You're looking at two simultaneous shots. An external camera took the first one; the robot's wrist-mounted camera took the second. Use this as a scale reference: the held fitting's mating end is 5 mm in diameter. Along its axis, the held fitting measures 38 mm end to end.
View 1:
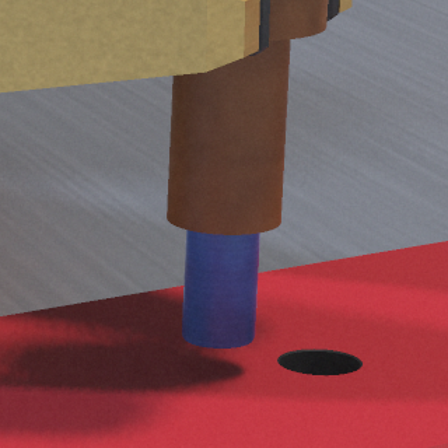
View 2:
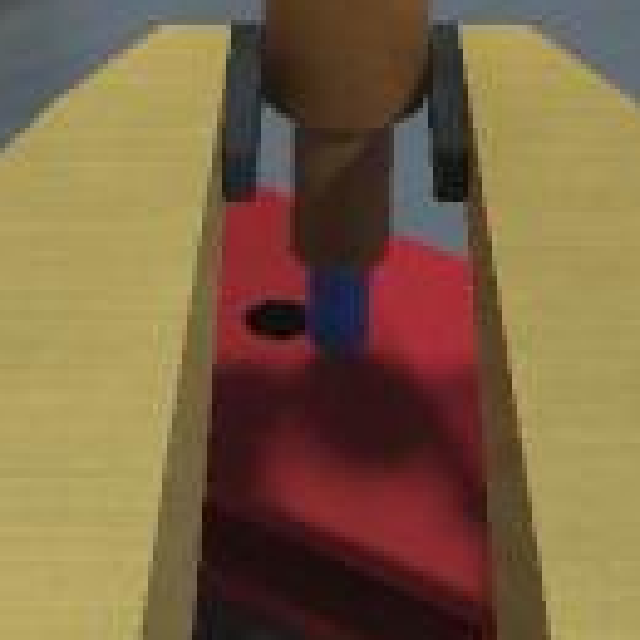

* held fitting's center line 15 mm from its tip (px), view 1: (228, 123)
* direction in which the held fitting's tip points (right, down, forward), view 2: [-0.02, 0.89, 0.46]
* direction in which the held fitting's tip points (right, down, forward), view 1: [-0.07, 0.98, 0.21]
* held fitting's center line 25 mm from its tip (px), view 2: (345, 55)
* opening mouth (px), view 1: (320, 362)
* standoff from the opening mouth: 2.3 mm
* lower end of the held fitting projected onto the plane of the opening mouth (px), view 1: (216, 369)
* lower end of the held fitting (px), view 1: (218, 337)
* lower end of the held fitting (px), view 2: (337, 336)
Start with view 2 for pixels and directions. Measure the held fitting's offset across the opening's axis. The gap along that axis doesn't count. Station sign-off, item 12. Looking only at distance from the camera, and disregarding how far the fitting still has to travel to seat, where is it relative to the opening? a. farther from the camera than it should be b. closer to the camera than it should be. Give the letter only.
b
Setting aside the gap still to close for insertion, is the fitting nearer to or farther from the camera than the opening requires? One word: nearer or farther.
nearer
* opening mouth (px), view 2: (279, 319)
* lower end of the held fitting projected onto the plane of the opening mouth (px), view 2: (337, 360)
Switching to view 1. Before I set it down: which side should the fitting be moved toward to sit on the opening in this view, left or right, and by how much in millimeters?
Right, 7.0 millimeters
